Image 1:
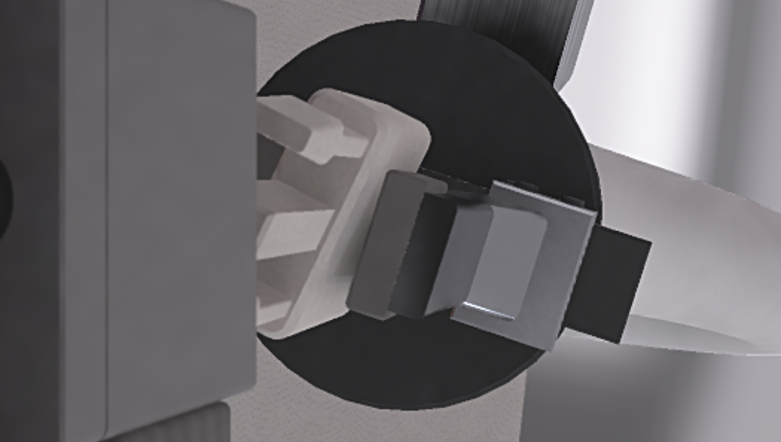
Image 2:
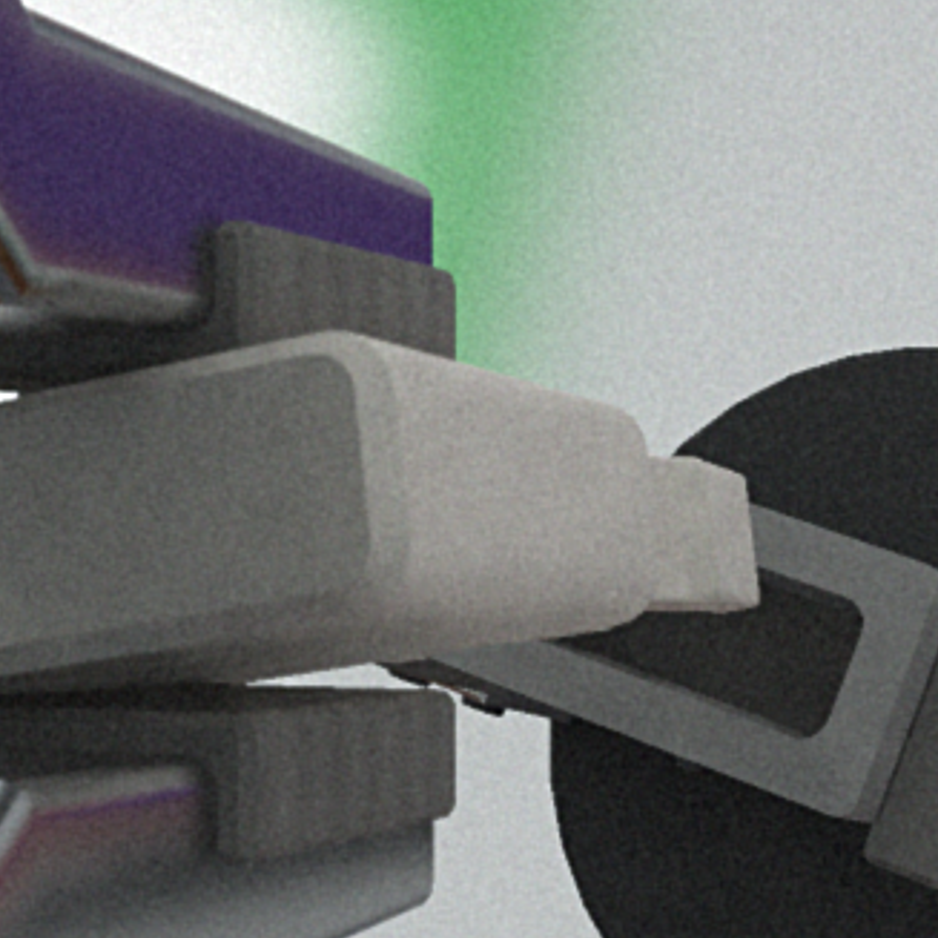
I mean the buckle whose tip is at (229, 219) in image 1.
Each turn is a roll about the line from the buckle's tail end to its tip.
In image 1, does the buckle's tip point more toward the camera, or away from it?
Toward
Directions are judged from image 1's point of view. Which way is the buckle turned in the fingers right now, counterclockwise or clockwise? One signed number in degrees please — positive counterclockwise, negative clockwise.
-9
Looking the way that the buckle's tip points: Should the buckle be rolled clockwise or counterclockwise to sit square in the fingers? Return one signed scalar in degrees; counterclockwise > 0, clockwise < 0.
-9
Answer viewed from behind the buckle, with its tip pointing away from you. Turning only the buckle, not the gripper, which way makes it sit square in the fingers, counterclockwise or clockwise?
Clockwise
